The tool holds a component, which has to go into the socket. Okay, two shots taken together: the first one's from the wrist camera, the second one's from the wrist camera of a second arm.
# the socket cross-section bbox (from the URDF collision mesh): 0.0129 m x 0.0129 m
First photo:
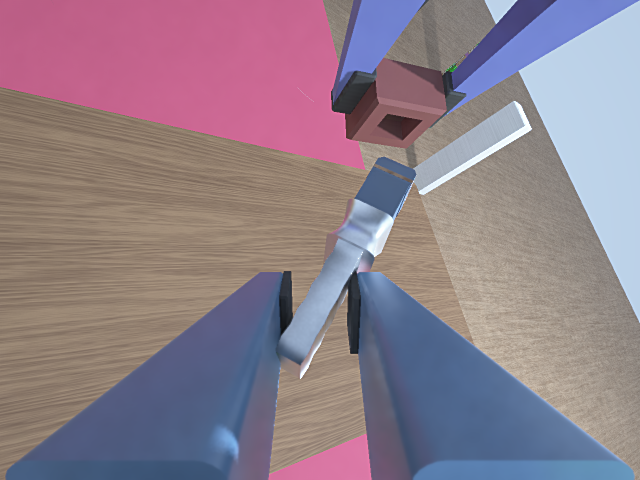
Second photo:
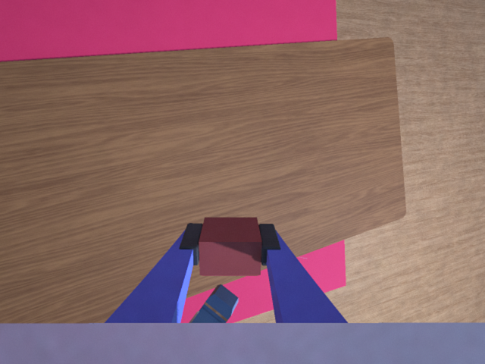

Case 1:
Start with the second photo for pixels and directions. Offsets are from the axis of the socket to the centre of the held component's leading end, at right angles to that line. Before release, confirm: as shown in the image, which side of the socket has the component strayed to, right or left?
Left

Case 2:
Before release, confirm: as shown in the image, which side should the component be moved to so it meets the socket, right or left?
Right

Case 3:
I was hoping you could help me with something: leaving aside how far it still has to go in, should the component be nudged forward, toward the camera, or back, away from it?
back

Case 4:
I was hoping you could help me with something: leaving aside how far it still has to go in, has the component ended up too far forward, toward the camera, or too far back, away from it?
forward

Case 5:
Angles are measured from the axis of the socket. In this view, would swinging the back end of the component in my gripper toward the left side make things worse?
Yes

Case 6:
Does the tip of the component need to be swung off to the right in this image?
No.

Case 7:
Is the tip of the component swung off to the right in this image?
Yes.
